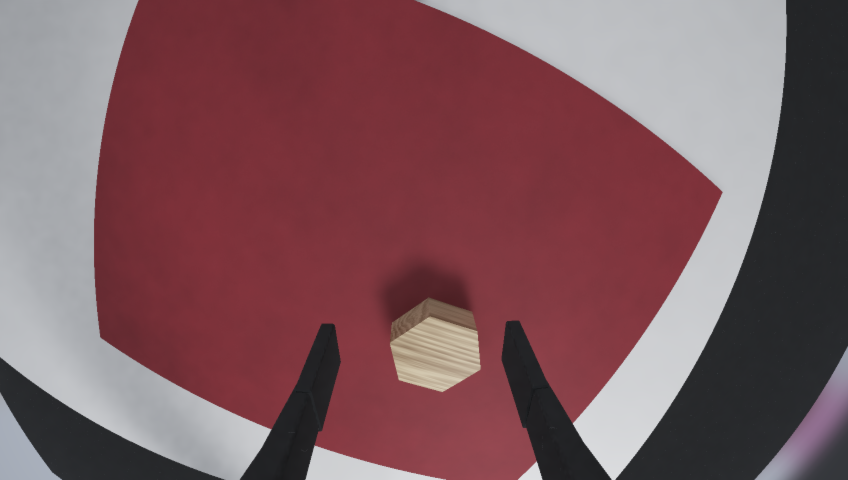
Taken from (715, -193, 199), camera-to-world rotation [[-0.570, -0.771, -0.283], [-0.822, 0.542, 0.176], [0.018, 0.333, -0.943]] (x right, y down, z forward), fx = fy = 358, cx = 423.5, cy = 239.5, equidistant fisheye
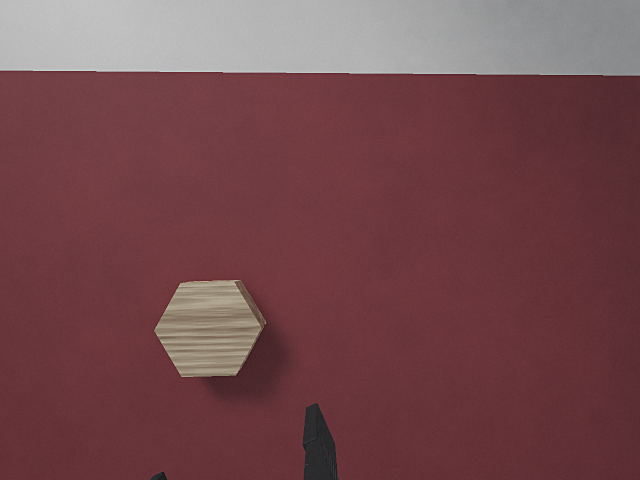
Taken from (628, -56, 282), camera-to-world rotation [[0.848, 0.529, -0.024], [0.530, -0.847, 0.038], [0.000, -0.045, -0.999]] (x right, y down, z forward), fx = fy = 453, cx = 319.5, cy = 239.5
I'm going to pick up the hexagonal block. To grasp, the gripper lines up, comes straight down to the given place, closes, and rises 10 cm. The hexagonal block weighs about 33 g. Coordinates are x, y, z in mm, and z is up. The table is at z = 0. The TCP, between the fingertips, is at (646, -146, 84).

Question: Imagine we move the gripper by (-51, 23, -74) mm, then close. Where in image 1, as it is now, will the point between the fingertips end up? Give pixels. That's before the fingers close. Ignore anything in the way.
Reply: (436, 345)

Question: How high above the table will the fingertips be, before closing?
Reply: 10 mm

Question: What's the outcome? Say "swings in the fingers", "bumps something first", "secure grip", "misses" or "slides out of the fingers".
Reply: secure grip

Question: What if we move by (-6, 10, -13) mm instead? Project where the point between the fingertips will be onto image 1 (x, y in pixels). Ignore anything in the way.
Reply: (410, 345)

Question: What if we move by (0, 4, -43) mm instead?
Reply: (413, 297)

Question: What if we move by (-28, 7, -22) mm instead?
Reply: (441, 360)

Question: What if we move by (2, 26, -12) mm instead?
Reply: (369, 351)

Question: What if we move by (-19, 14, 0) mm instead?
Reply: (418, 387)

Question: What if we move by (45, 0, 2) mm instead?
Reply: (347, 260)

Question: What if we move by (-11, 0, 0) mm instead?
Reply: (435, 360)
